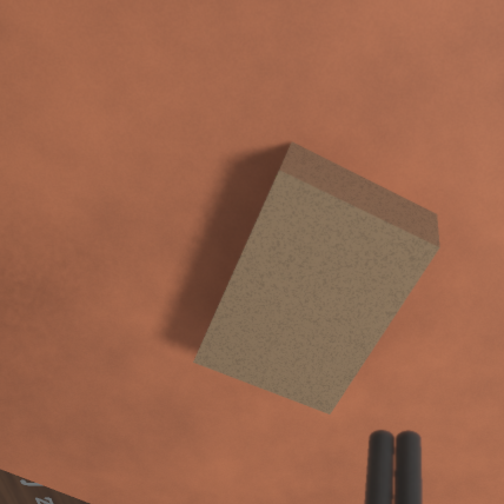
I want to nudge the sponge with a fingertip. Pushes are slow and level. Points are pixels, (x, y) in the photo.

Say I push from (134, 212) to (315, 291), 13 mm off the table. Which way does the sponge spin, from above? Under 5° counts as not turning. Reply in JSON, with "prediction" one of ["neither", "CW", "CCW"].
{"prediction": "neither"}
